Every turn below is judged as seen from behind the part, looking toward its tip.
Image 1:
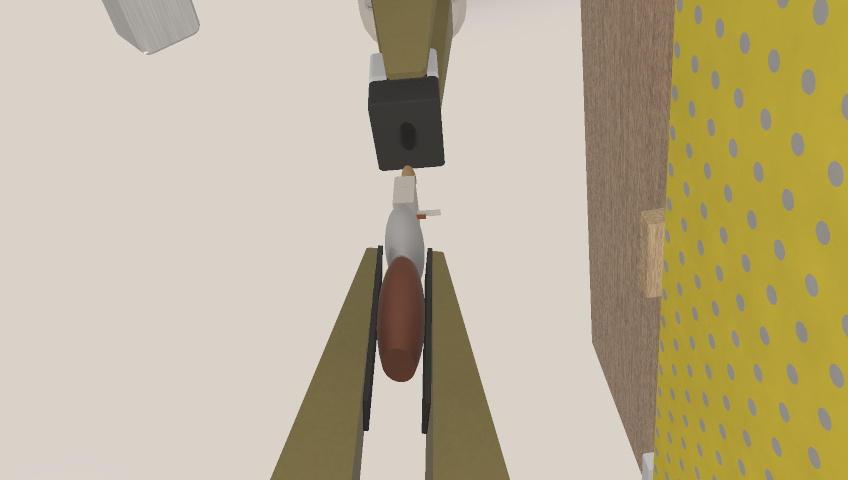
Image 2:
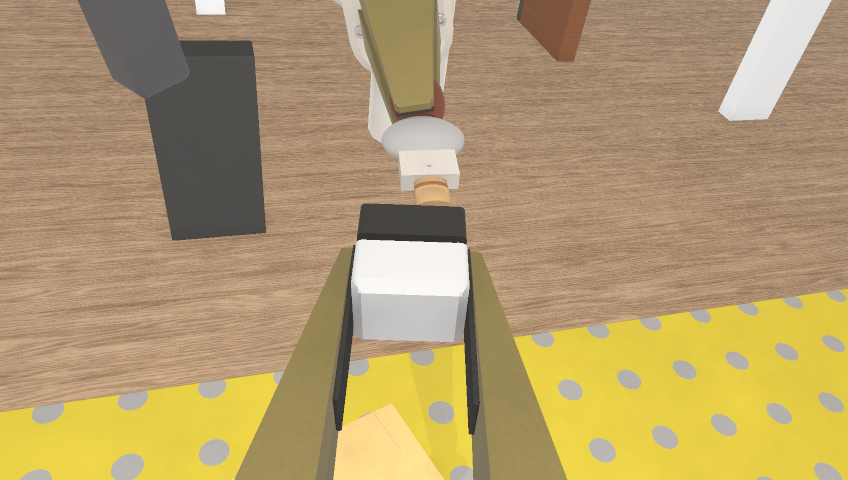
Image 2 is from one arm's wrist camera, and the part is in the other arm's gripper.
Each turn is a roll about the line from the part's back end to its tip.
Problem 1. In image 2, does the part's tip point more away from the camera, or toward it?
Toward

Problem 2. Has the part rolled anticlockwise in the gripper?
Yes
